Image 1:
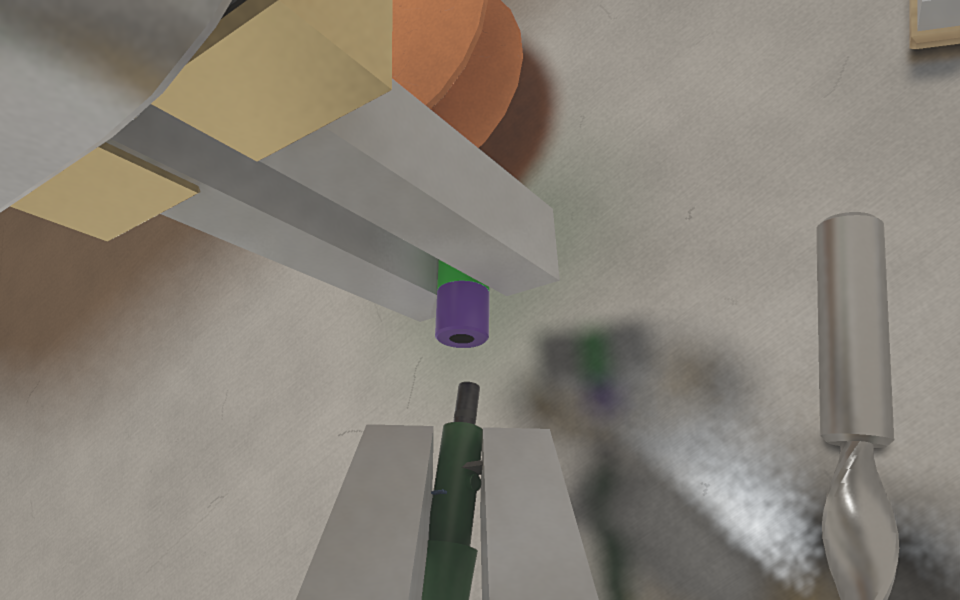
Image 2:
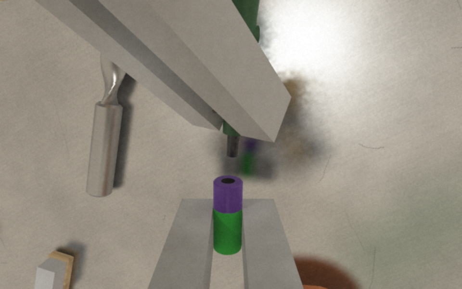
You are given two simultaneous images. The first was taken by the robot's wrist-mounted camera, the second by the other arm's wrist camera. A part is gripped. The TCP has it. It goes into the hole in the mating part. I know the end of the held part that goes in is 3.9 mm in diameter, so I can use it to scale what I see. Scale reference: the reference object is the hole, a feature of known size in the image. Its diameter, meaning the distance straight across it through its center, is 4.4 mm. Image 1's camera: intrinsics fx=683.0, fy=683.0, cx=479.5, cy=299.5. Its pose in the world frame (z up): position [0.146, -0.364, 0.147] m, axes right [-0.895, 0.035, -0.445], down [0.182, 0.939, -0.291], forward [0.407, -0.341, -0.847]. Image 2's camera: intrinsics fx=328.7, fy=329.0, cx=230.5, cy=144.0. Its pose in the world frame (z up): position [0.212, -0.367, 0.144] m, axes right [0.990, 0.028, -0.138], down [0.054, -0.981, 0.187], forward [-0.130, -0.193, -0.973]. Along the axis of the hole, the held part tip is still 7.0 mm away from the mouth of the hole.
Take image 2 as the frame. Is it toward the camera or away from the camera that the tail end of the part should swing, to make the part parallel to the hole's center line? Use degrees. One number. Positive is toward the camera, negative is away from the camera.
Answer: -6
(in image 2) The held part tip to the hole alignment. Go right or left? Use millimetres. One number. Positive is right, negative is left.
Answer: -1.2
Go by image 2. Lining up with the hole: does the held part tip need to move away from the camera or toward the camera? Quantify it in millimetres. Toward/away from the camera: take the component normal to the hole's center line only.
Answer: toward, 4.3 mm
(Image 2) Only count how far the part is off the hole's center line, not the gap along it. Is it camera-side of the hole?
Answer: No.
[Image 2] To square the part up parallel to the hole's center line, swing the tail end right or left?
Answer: left
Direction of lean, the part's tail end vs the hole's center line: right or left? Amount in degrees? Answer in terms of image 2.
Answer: right, 3°
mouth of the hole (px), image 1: (461, 338)
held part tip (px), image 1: (469, 385)
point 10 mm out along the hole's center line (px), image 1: (460, 394)
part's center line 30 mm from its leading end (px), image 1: (444, 567)
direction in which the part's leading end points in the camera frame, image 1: [0.12, -0.86, 0.49]
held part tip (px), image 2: (232, 155)
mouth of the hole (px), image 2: (228, 180)
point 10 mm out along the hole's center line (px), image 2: (228, 150)
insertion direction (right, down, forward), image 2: [-0.01, 0.95, 0.31]
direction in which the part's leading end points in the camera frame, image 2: [-0.06, 0.91, 0.41]
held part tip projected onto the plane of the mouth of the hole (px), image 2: (231, 175)
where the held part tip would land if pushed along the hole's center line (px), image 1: (470, 348)
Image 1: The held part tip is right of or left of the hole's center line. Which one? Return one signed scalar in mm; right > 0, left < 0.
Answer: 1.6
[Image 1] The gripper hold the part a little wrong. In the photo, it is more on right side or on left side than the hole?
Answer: Right side
